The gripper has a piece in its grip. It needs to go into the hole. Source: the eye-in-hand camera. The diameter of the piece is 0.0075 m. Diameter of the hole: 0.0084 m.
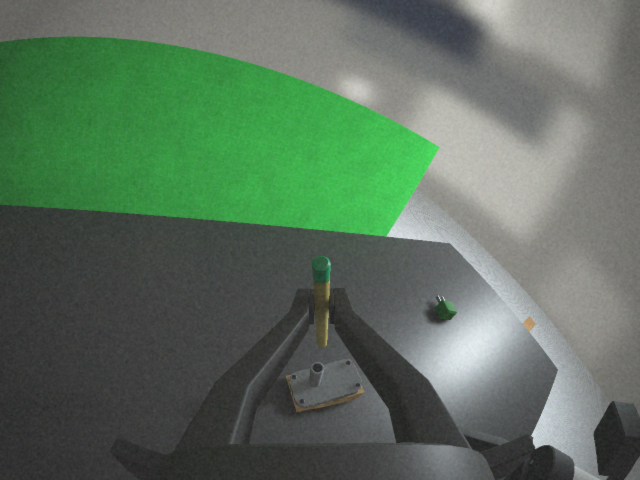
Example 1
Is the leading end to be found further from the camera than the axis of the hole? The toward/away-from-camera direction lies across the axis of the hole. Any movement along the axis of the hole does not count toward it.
Yes
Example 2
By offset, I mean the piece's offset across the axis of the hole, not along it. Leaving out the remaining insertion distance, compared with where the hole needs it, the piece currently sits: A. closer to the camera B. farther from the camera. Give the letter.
B
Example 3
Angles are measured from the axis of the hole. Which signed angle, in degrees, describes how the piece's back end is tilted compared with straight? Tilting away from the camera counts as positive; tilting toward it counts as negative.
-10.7°
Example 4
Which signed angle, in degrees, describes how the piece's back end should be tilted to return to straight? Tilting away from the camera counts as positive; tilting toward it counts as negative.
+10.7°
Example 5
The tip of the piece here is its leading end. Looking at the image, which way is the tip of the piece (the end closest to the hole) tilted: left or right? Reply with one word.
right
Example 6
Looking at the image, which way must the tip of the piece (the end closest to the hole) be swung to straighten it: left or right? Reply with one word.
left
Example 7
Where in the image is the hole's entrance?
x=317, y=367
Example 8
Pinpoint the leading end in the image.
x=321, y=348
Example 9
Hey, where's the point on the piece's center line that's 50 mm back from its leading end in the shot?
x=321, y=323
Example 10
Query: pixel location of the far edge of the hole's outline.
x=318, y=363
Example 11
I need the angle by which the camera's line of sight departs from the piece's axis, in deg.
17.6 deg
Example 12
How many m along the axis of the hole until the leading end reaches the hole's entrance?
0.024 m
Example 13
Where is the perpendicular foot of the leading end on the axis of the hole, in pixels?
x=320, y=355
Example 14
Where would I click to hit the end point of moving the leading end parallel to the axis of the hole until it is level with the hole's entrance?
x=319, y=360
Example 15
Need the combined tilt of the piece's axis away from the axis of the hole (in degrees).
11.4 deg
